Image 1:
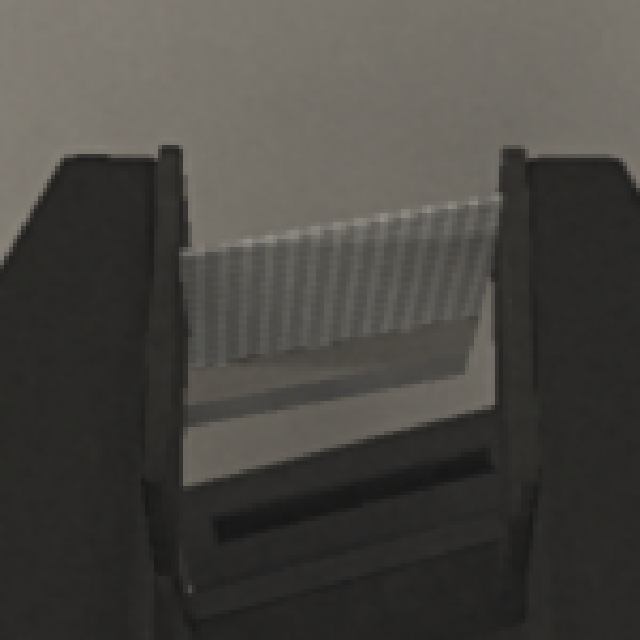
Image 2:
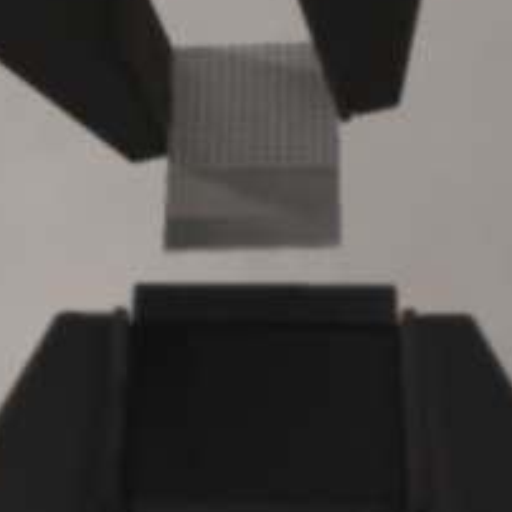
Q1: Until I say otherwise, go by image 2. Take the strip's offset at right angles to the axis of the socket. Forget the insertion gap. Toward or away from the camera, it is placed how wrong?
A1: Too far away from the camera

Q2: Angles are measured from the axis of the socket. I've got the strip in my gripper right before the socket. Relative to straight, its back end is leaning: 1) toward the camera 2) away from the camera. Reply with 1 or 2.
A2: 1

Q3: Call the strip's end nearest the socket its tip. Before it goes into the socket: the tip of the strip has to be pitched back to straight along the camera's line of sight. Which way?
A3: Toward the lens

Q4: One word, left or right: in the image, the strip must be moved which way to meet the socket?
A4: right

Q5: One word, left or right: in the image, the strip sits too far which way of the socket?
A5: left

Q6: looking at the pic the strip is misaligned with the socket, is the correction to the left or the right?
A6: to the right
